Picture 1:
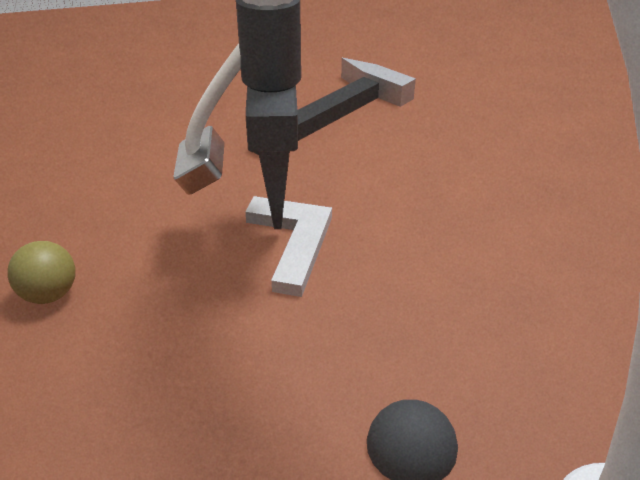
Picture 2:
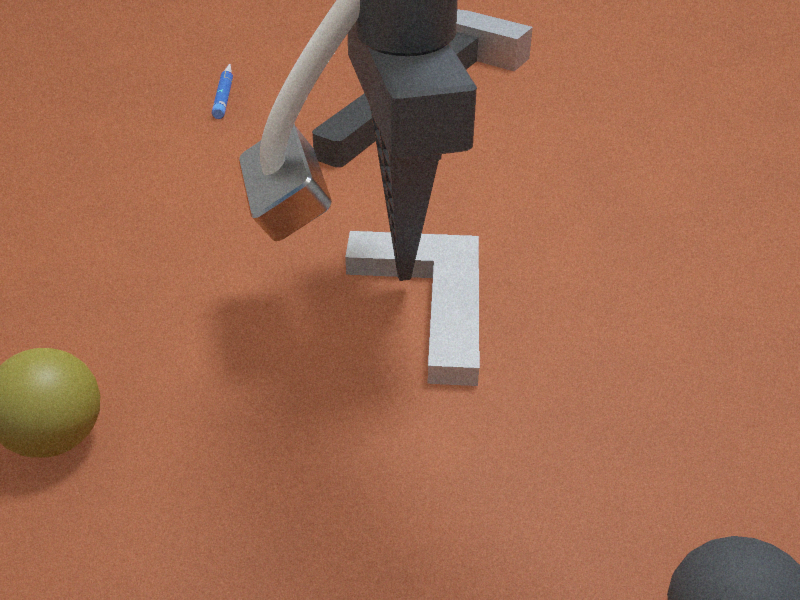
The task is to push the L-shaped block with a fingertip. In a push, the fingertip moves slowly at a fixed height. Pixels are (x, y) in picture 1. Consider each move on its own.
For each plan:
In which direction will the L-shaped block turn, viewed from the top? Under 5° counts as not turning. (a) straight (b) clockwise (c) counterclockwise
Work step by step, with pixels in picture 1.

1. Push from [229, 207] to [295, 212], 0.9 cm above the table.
Center of mass: [294, 236]
Looking along the push, its line passes 3.8 cm left of the center of mass.
Pushing on the left turns it clockwise.
Answer: b

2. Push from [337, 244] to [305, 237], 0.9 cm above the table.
Center of mass: [294, 236]
Looking along the push, its line passes 0.1 cm left of the center of mass.
That leaves almost no lever to turn it.
Answer: a
